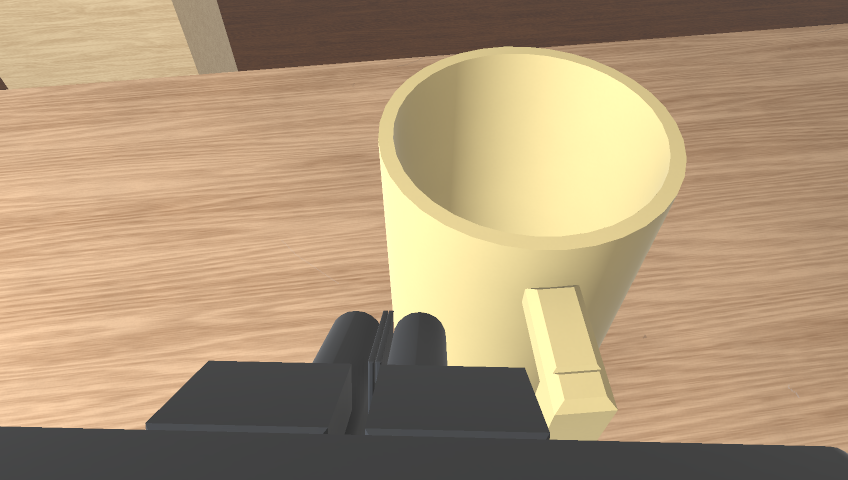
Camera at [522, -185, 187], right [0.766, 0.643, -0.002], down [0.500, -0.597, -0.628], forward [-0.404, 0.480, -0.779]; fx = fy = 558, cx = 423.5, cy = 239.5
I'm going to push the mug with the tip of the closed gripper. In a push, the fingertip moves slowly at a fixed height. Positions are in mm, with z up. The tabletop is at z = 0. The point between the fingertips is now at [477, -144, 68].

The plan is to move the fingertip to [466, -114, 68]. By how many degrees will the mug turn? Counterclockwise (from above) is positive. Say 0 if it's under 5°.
-16

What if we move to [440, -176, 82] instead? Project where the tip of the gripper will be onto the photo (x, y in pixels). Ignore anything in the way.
[159, 329]

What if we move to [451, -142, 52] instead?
[327, 325]
